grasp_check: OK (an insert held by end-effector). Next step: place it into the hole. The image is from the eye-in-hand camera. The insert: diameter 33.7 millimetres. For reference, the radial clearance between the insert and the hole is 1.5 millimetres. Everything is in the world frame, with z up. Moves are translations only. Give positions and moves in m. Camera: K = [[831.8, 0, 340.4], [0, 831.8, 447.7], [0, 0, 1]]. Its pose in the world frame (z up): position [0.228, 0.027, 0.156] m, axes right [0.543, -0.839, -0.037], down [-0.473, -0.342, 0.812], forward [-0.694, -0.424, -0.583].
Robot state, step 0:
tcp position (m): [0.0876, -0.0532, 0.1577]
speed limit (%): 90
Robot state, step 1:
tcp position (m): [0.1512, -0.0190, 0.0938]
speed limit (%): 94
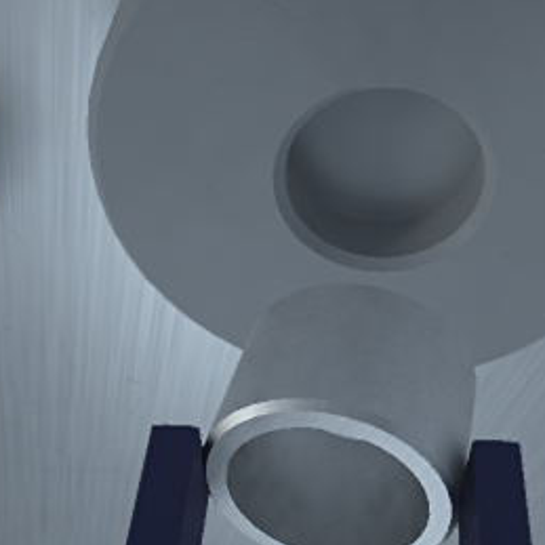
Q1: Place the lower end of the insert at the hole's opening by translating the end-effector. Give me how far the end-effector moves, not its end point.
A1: [-0.0012, -0.0049, -0.0487]
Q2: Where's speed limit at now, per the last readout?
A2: 94%
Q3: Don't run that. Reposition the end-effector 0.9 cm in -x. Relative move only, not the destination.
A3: [-0.0090, 0.0000, 0.0000]
